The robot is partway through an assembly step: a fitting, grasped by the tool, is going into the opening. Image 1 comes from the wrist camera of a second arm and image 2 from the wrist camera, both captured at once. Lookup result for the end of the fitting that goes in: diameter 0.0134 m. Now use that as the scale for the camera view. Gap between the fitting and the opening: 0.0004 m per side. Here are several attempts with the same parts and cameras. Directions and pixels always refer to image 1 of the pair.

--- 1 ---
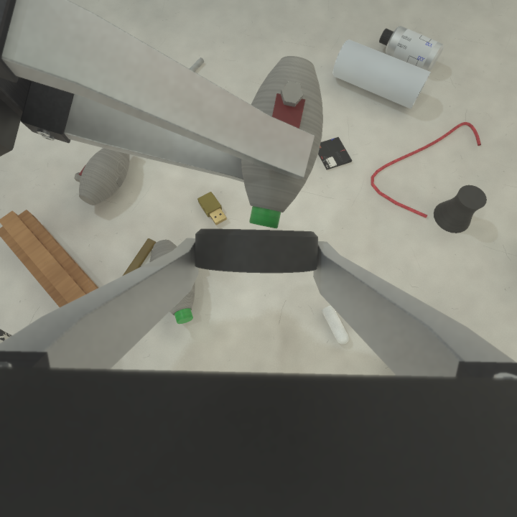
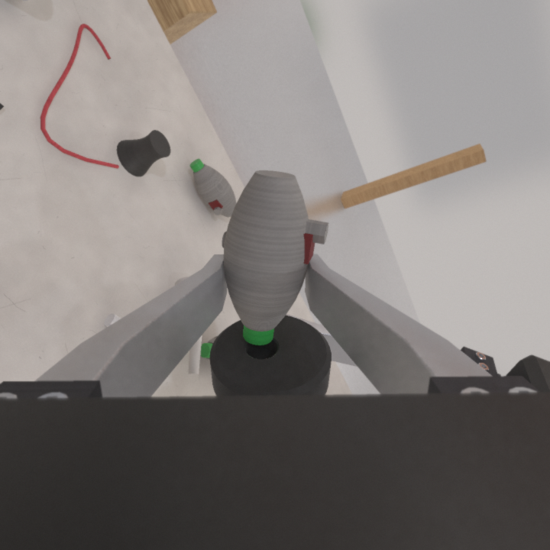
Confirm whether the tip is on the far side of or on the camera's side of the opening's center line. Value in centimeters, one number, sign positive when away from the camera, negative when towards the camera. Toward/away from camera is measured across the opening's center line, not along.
0.27
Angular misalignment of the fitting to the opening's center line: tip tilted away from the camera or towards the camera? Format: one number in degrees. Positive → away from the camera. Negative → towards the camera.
3
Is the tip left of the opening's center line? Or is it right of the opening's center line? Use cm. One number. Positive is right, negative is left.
0.31
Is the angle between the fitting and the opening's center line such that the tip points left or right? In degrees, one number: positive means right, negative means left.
-10
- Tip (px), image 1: (263, 225)
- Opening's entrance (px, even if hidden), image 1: (256, 230)
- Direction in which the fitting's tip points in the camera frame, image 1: [-0.20, 0.97, 0.12]

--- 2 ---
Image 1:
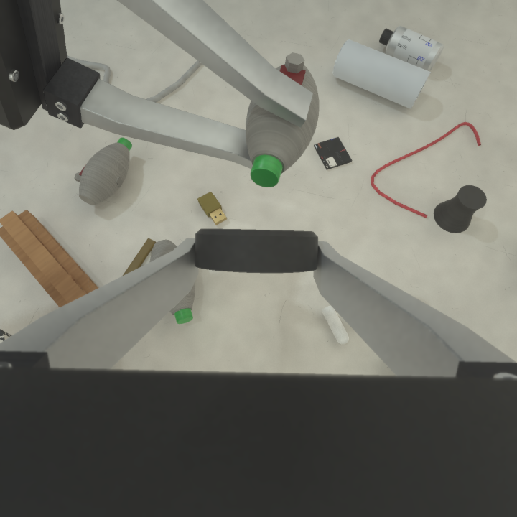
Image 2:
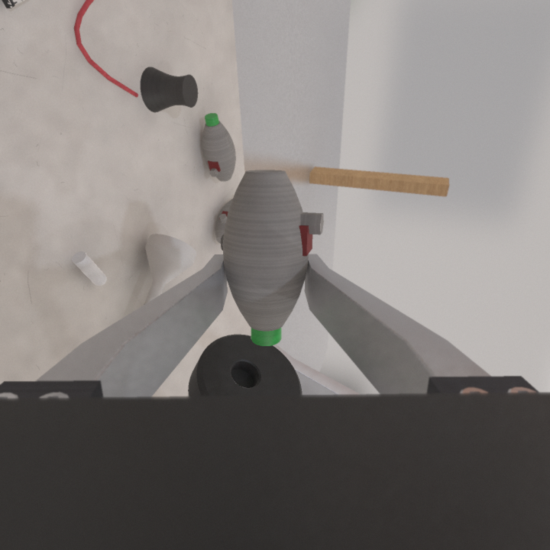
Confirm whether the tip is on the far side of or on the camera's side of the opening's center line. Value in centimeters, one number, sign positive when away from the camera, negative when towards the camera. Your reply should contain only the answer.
0.08
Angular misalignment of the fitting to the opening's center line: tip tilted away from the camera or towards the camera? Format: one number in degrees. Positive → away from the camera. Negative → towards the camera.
-30
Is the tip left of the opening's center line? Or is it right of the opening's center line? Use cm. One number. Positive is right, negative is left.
0.30
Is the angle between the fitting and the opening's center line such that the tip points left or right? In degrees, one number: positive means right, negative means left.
-13
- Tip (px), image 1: (264, 178)
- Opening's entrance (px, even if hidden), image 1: (256, 230)
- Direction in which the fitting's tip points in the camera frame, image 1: [-0.24, 0.87, -0.43]

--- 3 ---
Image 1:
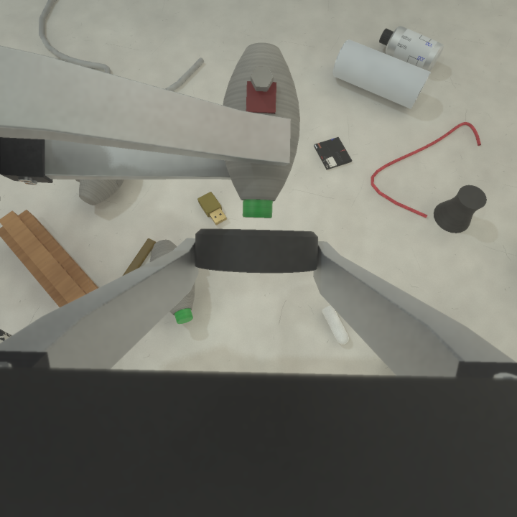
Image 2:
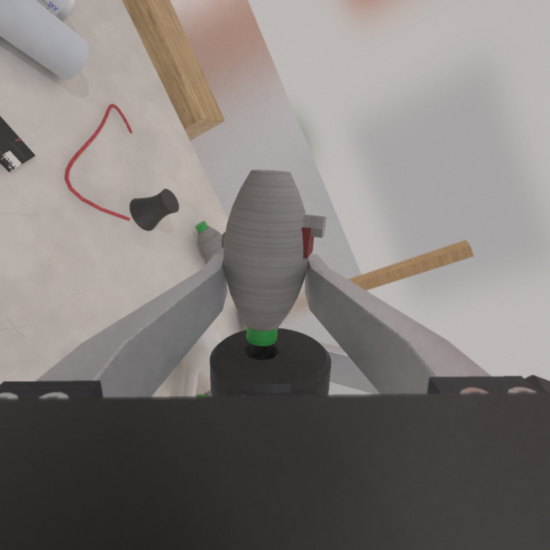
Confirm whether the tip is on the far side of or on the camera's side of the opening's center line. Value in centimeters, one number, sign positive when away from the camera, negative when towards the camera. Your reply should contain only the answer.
0.02
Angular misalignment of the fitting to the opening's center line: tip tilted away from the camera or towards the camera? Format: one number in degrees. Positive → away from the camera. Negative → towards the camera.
2
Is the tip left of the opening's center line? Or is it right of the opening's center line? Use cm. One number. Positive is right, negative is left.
0.03
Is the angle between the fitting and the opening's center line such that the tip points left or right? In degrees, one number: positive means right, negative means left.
-1
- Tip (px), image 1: (257, 217)
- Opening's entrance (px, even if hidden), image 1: (256, 230)
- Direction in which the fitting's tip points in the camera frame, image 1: [-0.03, 0.99, 0.10]
